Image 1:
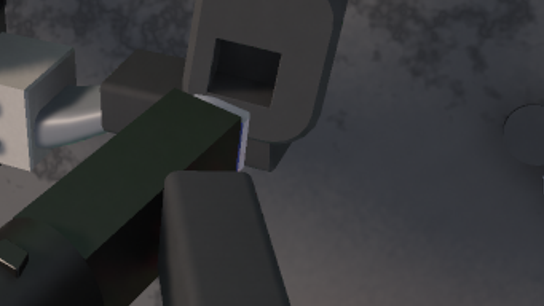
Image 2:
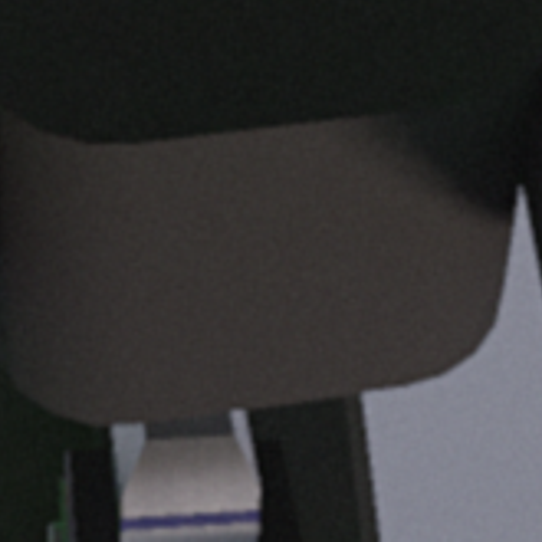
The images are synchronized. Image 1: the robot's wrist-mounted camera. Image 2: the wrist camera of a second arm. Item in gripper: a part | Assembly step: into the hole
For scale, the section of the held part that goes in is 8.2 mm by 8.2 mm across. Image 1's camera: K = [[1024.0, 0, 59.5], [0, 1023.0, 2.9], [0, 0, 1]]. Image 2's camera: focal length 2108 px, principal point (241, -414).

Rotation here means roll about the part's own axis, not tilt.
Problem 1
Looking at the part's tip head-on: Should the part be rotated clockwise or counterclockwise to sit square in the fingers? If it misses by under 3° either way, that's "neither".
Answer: neither
